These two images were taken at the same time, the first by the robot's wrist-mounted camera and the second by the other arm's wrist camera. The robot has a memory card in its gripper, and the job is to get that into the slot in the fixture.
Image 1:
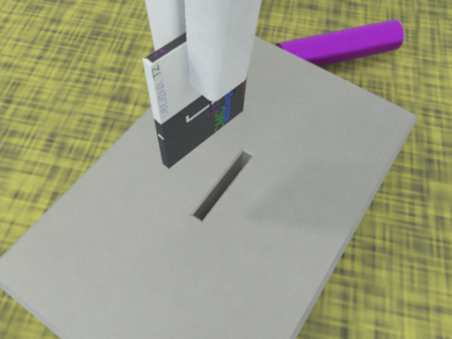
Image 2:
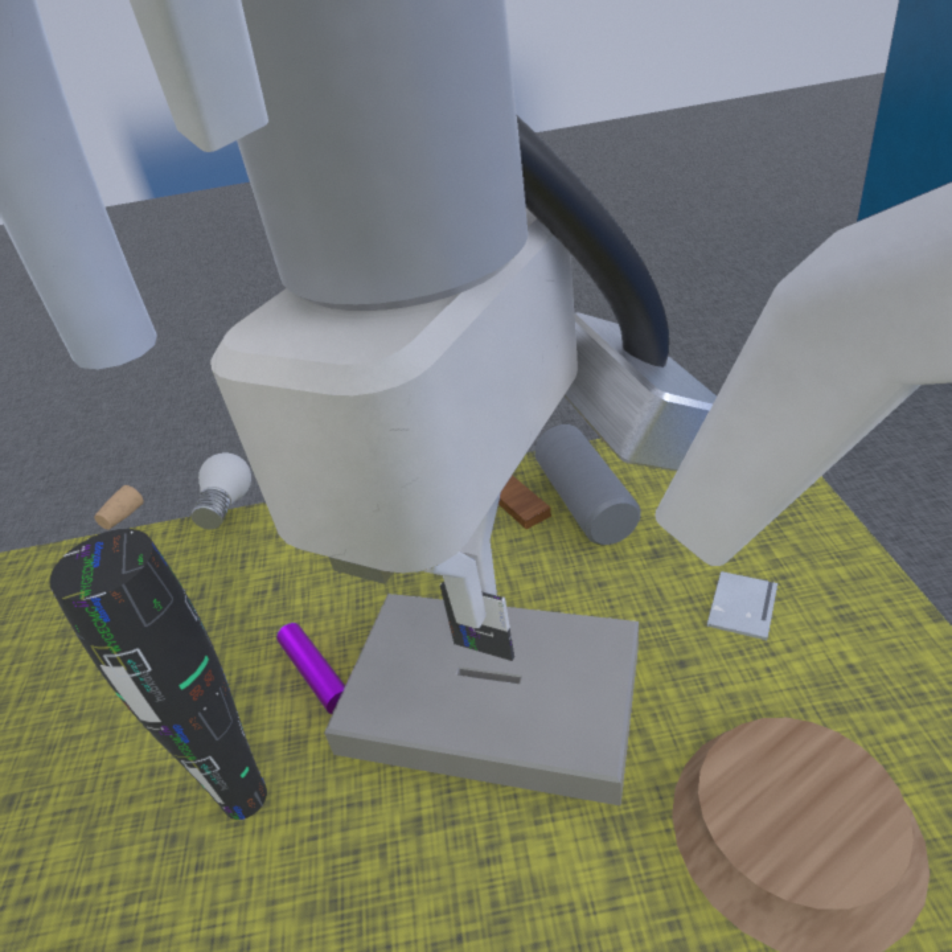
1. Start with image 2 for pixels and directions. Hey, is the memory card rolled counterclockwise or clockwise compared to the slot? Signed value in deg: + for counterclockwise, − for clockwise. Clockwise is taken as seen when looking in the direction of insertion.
-10.8

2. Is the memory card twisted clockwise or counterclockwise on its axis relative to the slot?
clockwise

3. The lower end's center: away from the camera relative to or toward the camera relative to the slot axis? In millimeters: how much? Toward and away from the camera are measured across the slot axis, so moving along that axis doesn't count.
toward, 5 mm

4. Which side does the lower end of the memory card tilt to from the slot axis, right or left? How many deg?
right, 0.7°

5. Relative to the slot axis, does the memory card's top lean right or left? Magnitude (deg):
left, 0.7°

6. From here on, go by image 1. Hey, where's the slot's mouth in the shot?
[223, 183]

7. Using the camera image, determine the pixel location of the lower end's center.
[204, 136]

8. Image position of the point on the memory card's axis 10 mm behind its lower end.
[204, 109]

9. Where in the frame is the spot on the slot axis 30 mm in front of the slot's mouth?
[227, 118]

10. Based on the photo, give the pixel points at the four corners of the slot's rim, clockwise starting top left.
[243, 149], [252, 154], [202, 220], [192, 214]

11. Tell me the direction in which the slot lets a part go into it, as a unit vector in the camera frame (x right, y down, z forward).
[-0.03, 0.50, 0.87]

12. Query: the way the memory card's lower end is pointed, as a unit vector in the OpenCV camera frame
[-0.04, 0.51, 0.86]

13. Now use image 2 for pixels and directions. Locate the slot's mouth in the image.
[488, 675]

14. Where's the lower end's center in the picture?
[483, 650]

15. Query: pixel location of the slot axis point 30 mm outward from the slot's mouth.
[479, 624]

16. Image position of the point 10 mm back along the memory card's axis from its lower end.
[480, 633]

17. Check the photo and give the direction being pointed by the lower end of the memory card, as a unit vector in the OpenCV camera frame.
[0.14, 0.78, 0.61]

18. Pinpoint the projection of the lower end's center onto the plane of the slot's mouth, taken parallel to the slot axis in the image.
[490, 686]

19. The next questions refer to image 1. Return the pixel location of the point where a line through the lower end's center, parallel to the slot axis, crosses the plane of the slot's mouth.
[205, 179]
